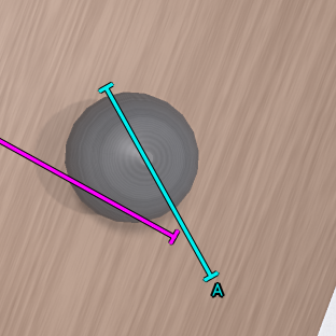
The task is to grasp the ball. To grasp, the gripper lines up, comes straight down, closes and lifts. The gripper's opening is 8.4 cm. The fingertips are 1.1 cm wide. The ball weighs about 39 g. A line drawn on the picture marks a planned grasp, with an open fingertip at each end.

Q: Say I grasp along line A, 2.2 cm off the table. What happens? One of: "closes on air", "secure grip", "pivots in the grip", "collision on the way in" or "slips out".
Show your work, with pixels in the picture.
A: Open fingertips: (106, 87) and (211, 276)
Way in: clear.
The fingers overlap it by 2.7 cm from their tips.
Width at the pads: 4.9 cm
Once gripped, the pads press on it head-on.
Weight: about 39 g
Center of mass: (129, 157), 0.6 cm horizontally from the middle of where it's gripped
The pads can hold that.
Answer: secure grip
